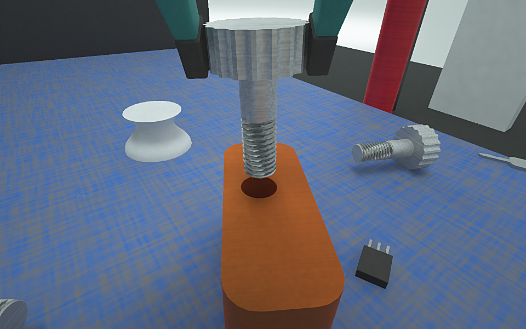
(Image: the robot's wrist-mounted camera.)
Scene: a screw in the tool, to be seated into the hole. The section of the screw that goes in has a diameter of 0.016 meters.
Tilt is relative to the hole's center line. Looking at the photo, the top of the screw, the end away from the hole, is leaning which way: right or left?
left
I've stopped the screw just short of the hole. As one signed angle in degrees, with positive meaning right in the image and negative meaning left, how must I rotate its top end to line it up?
3.0°
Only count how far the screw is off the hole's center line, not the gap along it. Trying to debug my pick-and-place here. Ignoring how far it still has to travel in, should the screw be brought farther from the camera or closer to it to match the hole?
Closer
